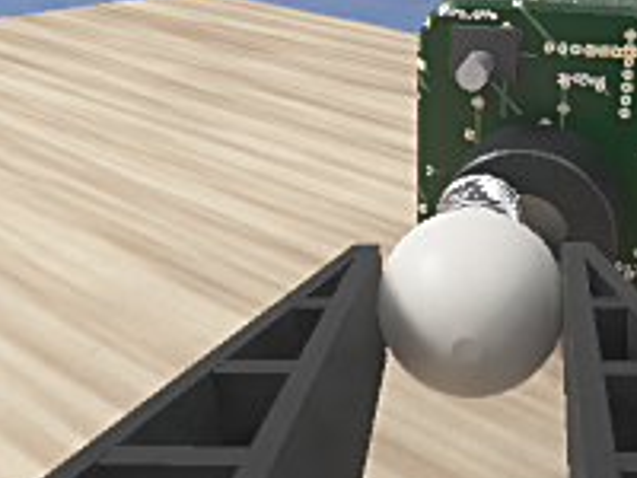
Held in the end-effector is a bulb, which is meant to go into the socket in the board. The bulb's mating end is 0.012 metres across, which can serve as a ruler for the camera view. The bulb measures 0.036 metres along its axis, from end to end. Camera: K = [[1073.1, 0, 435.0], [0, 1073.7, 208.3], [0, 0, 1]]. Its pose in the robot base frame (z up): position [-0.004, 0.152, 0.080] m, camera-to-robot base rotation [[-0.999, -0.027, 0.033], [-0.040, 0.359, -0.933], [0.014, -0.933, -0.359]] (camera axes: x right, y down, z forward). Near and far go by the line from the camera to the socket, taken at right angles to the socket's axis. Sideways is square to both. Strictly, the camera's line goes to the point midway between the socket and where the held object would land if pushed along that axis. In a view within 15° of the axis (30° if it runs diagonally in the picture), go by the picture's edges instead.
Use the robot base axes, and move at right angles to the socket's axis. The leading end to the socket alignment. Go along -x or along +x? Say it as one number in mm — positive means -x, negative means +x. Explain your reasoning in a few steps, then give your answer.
Move right ≈ 6.5 mm, along [-0.92, 0.17, -0.35]
Move to the far side ≈ 1.2 mm, along [0.34, -0.06, -0.94]
x: 6.5 × -0.92 + 1.2 × 0.34 = -5.6 mm
Answer: 5.6

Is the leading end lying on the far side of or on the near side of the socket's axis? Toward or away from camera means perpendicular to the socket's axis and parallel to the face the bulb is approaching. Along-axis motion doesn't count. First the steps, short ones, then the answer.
Leading end at [480, 214], socket at [522, 238]
Gap along the axis ≈ 0.9 mm
Pushed straight in, it lands at [482, 211]
Its miss has a component of 8.1 px to the near side
Scale that way ≈ 6.8 px/mm
Offset = 8.1 / 6.8 = 1.2 mm
Answer: near side

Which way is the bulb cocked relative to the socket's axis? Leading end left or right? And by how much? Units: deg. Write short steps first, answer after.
Leading end at [480, 214]
30 mm back along its center line: [469, 323]
If it were straight, that would be at [430, 311]
The difference has a component of 40.1 px right
At about 9.22 px/mm, that's 40.1 / 9.22 = 4.3 mm
Its tail end leans asin(4.3 / 30) = 8° that way, so its leading end points left
Answer: 8° left

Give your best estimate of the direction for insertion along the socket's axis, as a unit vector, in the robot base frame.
[-0.18, -0.98, 0.00]

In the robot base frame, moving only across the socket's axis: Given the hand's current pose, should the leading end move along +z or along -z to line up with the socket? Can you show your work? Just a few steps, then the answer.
Move right ≈ 6.5 mm, along [-0.92, 0.17, -0.35]
Move to the far side ≈ 1.2 mm, along [0.34, -0.06, -0.94]
z: 6.5 × -0.35 + 1.2 × -0.94 = -3.4 mm
Answer: -z

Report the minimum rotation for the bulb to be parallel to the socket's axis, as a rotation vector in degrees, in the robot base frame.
[2, 0, -8]

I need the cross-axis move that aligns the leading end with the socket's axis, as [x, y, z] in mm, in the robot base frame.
[-5.6, 1.0, -3.4]

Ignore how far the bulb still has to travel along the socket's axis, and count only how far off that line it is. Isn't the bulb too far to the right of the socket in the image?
No

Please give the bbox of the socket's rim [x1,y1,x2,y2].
[476, 194, 569, 281]

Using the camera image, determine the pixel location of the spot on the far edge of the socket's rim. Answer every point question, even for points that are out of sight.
[504, 277]

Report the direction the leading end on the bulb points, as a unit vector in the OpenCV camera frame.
[0.08, -0.39, 0.92]

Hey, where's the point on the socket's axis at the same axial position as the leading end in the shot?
[521, 241]
